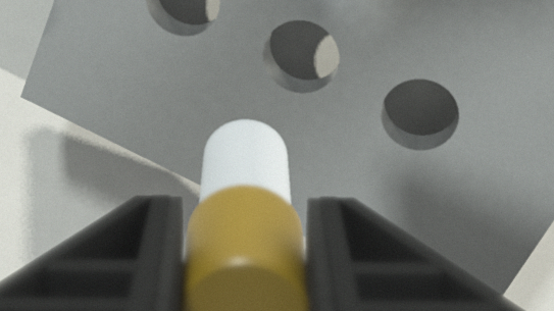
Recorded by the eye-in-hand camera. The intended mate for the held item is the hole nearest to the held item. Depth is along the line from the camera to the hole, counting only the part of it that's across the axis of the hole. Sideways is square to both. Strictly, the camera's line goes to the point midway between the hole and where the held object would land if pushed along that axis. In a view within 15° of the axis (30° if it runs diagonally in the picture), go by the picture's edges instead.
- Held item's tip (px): (245, 157)
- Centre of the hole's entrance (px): (300, 57)
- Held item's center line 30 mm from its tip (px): (244, 290)
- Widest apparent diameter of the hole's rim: 77 px
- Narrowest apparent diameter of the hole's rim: 72 px
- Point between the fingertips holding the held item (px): (244, 267)
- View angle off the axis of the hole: 21°
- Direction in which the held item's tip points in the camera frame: [0.00, -0.41, 0.91]
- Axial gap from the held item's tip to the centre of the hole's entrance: 32.6 mm
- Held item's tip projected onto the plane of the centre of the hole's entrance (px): (289, 70)
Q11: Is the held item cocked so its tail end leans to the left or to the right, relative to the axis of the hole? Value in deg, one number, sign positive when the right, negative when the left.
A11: 11
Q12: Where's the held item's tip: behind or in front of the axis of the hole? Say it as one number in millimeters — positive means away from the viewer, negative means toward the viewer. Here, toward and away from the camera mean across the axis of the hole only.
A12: 2.7
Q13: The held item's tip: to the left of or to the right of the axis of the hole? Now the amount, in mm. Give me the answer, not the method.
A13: Left, 0.7 mm
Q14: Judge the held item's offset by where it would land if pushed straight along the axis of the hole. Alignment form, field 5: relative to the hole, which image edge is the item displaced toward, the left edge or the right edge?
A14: Left edge
